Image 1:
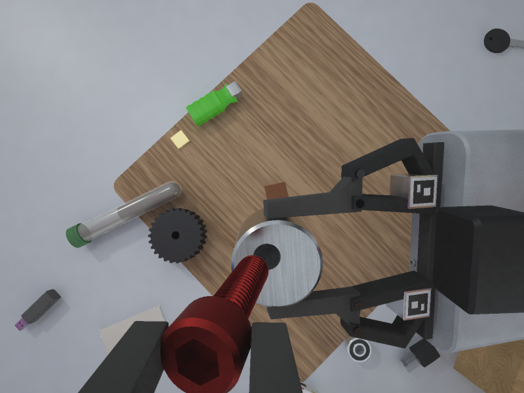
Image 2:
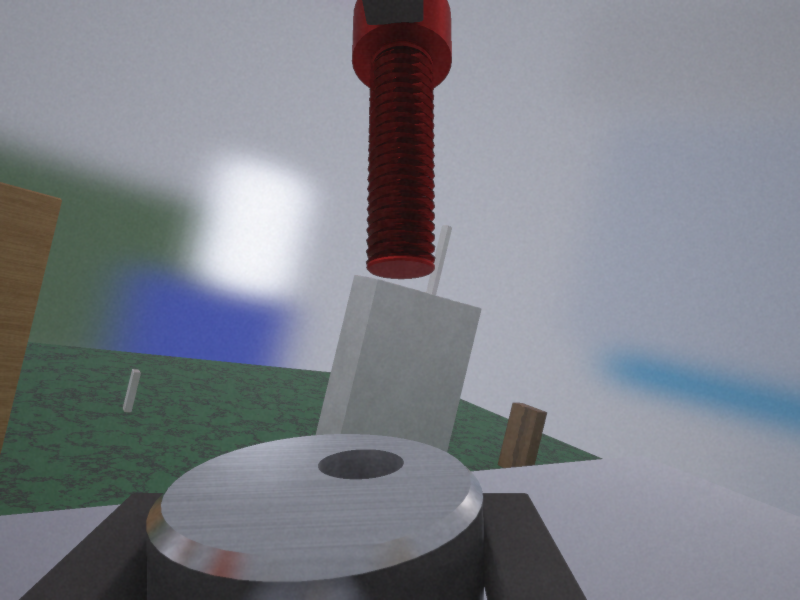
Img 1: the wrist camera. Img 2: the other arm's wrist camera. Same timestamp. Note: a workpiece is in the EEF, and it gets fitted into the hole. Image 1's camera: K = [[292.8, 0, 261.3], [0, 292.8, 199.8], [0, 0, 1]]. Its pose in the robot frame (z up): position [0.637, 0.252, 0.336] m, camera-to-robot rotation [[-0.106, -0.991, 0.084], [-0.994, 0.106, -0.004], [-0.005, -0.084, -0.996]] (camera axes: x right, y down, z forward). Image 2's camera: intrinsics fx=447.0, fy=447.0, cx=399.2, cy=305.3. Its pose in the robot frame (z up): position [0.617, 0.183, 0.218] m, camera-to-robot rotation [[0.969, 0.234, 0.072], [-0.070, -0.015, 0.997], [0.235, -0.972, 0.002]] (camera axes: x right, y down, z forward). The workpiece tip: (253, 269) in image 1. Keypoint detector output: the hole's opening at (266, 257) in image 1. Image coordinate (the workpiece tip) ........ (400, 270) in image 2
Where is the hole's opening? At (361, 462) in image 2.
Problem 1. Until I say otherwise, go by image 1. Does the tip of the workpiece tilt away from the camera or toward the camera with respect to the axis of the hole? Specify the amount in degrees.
Away, 1 degree
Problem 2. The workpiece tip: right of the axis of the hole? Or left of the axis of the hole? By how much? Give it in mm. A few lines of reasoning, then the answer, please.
Tip at (253, 269), hole at (266, 257)
Gap along the axis ≈ 30.2 mm
Pushed straight in, it lands at (255, 244)
Its miss has a component of 11.6 px left
Scale that way ≈ 2.09 px/mm
Offset = 11.6 / 2.09 = 5.6 mm
=> Left, 5.6 mm
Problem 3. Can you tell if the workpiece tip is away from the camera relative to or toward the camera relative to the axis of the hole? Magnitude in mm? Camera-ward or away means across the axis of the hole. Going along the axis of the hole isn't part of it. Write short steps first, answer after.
Image 1: tip at (253, 269), hole at (266, 257)
Image 2: tip at (400, 270), hole at (361, 462)
Let g be the gap along the axis, d the offset away from image 1's camera, and s the offset to the right in image 1
s ≈ -5.5 mm
In image 1 it looks 4.4 mm out along the axis: 0.35 g + 0.94 d + 0.05 s = 4.4
In image 2 it looks 30.1 mm out along the axis: 0.94 g + 0.04 d - 0.32 s = 30.1
Solving: g = 30.4 mm, d = -6.4 mm
=> Toward, 6.4 mm
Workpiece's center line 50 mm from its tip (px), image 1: (198, 359)
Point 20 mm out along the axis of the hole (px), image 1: (267, 274)
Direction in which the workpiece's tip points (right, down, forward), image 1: [0.21, -0.15, 0.97]
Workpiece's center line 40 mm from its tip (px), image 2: (401, 64)
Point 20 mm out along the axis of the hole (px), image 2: (359, 334)
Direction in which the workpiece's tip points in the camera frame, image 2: [-0.01, 0.98, -0.21]
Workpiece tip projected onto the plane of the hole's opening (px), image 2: (402, 451)
